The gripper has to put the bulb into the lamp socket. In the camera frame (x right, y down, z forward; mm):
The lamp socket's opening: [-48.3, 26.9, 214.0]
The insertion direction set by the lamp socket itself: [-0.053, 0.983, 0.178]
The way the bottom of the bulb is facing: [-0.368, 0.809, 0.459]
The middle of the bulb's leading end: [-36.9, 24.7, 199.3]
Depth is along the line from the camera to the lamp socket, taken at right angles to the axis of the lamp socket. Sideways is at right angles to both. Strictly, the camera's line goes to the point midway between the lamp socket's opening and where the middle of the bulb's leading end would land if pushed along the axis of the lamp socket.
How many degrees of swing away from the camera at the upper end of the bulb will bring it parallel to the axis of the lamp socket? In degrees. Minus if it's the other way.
22
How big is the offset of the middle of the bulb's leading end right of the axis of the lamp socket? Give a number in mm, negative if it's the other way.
8
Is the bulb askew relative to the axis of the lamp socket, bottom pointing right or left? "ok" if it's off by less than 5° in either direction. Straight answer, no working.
left
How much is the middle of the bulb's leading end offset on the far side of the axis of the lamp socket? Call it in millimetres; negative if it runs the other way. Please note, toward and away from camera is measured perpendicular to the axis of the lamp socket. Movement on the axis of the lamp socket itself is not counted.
-16
